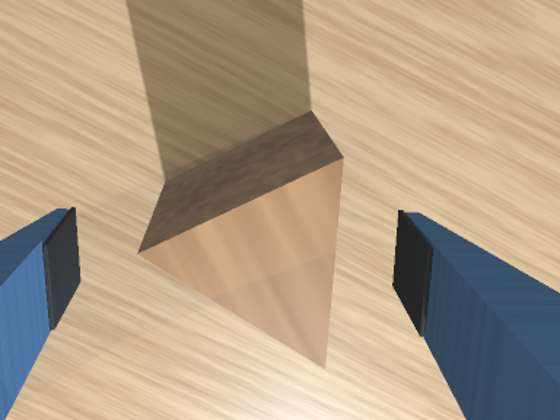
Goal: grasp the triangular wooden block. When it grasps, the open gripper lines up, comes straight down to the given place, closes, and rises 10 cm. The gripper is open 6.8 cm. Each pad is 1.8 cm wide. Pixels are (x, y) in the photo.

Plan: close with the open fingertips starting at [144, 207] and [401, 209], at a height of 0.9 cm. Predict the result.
It's held firmly, and lifts cleanly.
